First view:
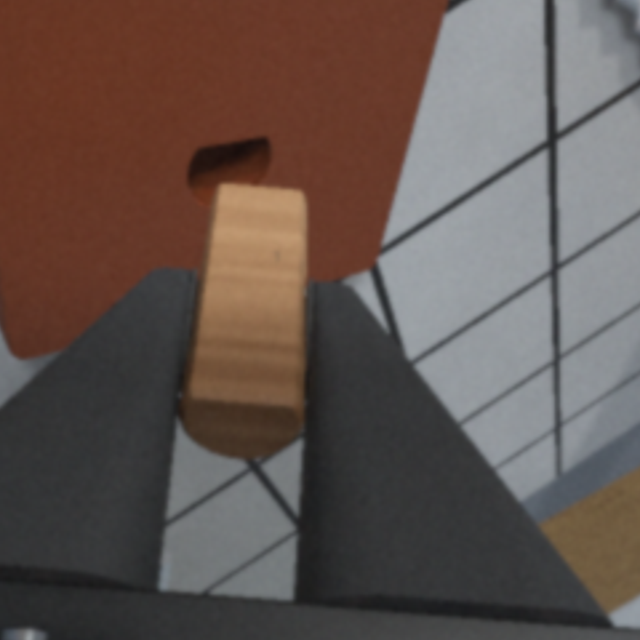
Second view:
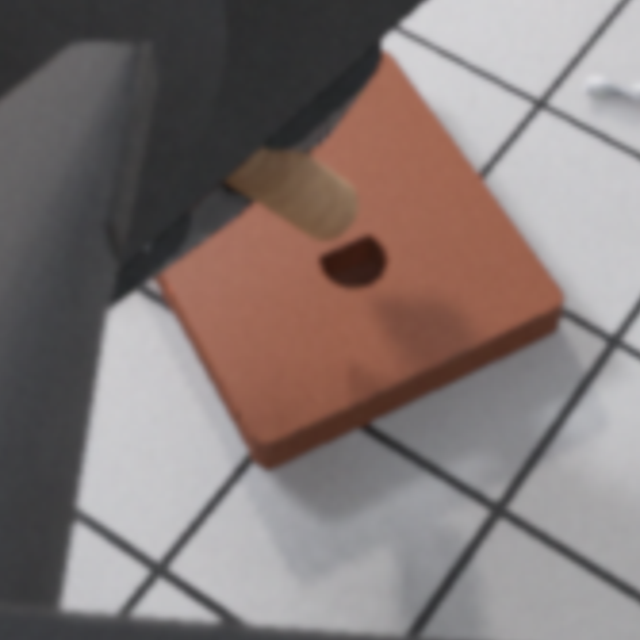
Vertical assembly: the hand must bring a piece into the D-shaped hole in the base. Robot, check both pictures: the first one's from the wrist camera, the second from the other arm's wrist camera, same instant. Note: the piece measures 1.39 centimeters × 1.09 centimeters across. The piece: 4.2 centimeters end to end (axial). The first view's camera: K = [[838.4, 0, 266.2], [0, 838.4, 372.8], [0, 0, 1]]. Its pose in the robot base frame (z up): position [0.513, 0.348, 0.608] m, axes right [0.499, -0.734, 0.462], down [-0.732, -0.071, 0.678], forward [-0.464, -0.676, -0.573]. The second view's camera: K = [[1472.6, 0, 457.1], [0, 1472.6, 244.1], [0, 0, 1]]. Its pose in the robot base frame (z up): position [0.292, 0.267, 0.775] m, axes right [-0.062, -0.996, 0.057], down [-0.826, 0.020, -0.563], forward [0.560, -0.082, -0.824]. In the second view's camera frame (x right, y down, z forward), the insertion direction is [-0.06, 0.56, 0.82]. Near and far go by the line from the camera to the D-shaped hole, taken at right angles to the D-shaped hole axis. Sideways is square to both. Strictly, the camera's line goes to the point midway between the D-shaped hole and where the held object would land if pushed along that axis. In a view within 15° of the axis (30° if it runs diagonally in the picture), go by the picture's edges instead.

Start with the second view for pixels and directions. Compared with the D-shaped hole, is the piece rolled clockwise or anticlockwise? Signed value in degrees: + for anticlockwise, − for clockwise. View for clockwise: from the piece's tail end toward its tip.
+2
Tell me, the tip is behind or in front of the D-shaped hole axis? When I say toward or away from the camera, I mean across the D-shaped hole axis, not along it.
Behind
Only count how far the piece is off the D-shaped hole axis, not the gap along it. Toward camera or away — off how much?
2 mm away from the camera.
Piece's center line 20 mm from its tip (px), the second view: [283, 178]
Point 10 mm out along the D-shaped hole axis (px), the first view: [258, 202]
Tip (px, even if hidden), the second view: [330, 210]
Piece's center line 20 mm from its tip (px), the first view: [251, 295]
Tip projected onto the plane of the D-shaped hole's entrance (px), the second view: [331, 253]
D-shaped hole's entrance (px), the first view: [230, 167]
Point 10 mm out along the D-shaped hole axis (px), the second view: [354, 233]
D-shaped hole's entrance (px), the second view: [354, 259]
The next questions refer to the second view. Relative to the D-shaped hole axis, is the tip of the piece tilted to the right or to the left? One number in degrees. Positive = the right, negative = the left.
+27
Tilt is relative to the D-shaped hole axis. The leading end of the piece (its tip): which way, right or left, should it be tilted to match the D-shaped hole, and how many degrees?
Left, 27°
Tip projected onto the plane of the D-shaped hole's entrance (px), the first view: [212, 150]
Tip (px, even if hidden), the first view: [259, 208]
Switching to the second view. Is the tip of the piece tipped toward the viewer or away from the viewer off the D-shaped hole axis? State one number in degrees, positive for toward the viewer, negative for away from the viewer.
-14
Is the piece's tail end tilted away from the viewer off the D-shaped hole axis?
No
